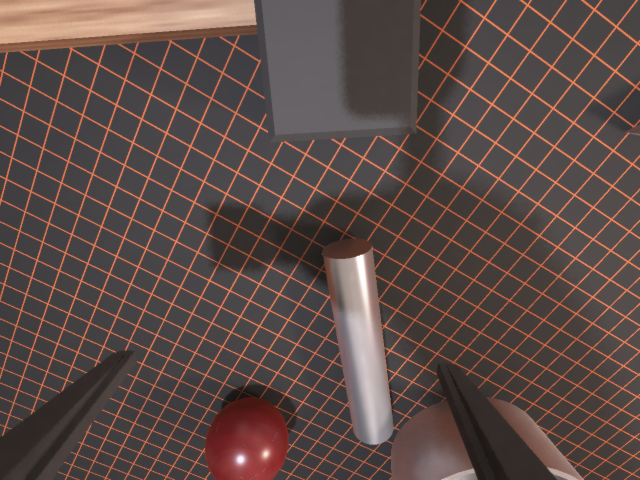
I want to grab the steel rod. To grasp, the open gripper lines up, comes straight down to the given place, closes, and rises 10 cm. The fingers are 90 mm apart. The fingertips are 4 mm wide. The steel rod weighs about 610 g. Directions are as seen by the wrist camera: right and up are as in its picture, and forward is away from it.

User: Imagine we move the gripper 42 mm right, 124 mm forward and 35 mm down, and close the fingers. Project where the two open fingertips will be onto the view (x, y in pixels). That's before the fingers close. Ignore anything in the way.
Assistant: (299, 348) and (440, 353)

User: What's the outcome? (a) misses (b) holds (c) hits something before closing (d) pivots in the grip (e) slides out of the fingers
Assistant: b

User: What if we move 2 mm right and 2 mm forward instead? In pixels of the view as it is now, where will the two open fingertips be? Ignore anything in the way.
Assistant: (146, 352) and (440, 364)

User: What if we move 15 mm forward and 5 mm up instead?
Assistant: (158, 327) and (422, 337)

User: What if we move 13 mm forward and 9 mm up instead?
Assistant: (156, 315) and (424, 325)

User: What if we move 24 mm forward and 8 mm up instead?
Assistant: (169, 312) and (415, 321)

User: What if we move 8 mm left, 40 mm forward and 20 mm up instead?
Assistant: (166, 275) and (384, 284)

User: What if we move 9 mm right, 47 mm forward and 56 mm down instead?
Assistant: (213, 450) and (422, 459)

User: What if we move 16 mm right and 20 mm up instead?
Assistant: (190, 288) and (491, 299)
